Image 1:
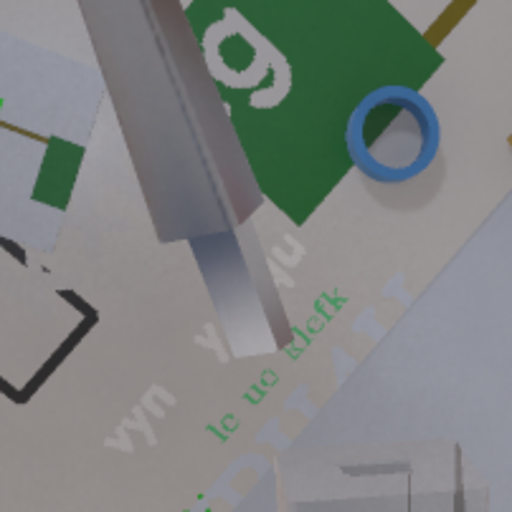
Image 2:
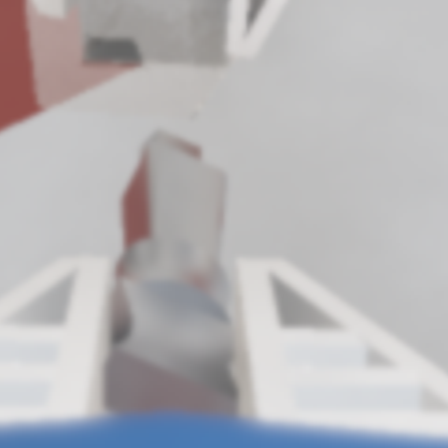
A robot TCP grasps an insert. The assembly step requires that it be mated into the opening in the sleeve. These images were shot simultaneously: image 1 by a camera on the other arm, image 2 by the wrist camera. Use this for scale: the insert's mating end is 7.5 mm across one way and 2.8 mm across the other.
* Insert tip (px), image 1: (261, 349)
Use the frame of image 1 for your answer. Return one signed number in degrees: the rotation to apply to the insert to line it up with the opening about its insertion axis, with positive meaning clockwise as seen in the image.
-28.1
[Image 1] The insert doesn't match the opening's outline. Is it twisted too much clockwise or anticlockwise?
clockwise
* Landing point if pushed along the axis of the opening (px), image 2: (204, 104)
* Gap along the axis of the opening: 1.30 cm
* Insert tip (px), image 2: (174, 147)
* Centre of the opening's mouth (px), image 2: (110, 53)
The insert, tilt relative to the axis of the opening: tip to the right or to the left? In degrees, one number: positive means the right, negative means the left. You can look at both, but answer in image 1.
16.4
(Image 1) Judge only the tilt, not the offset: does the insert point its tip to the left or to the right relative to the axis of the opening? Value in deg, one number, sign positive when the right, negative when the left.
16.4
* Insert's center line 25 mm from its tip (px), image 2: (173, 223)
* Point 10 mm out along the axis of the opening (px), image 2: (83, 82)
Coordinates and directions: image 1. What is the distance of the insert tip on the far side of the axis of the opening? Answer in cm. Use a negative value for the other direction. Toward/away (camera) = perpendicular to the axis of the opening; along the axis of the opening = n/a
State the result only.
0.49
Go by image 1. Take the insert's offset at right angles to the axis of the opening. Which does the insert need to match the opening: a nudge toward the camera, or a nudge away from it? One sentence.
It needs a nudge toward the camera.
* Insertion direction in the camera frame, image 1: [0.01, 0.93, 0.36]
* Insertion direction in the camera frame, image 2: [0.30, -0.39, 0.87]
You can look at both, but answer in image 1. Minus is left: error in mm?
-12.9 mm
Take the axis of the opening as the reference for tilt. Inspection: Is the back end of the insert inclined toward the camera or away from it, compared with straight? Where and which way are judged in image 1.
The back end is inclined 8.9° toward the camera.
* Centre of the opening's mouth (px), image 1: (377, 467)
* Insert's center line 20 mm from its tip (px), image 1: (196, 179)
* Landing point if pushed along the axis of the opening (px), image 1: (266, 455)
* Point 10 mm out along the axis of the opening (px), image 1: (376, 383)
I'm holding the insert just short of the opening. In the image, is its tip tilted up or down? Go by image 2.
Down
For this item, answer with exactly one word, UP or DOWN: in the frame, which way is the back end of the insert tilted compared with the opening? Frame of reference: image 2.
UP
